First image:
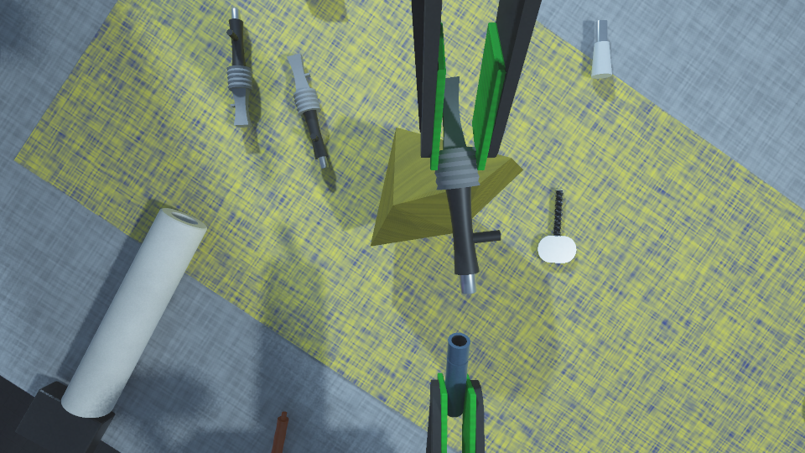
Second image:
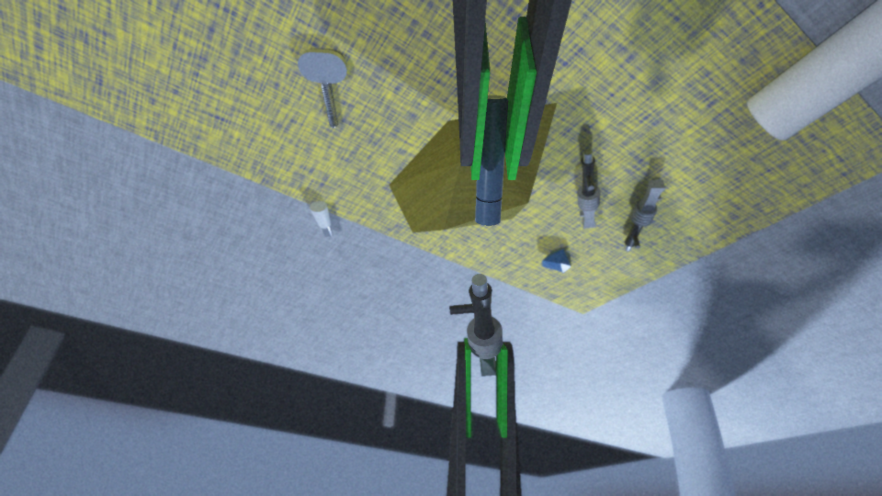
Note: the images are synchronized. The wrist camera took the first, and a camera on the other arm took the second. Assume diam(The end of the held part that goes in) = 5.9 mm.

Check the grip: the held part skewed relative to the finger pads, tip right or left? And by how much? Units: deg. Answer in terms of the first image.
Right, 7°
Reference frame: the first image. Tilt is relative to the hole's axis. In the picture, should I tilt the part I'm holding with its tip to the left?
Yes
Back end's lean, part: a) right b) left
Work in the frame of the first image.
b
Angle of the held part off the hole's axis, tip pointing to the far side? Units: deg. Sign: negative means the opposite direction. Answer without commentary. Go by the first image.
-22
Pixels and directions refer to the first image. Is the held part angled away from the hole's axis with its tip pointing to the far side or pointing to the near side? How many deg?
Near side, 22°
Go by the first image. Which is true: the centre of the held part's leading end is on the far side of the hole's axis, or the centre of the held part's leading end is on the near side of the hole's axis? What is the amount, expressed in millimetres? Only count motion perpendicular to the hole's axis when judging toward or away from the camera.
Far side, 0.4 mm
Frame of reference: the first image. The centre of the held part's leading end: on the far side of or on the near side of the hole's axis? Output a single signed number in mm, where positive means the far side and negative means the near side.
0.4
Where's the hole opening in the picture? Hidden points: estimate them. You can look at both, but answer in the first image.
(459, 340)
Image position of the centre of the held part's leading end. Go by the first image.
(468, 291)
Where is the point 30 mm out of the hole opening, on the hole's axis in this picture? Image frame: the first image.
(464, 279)
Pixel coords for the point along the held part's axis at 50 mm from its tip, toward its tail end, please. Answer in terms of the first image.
(454, 155)
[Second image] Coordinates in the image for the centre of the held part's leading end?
(479, 279)
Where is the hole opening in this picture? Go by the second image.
(487, 220)
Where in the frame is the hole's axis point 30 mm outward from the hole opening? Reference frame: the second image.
(484, 292)
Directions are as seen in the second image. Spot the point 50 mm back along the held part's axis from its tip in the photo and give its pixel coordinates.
(485, 342)
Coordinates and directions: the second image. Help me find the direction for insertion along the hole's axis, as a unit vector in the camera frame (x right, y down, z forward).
[0.00, -0.89, -0.46]
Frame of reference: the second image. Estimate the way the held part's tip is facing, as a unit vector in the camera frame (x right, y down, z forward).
[-0.12, -0.63, -0.77]
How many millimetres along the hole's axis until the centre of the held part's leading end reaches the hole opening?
24.2 mm
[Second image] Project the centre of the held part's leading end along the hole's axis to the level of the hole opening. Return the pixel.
(481, 220)
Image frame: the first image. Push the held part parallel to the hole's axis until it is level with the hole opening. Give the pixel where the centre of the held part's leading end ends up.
(464, 340)
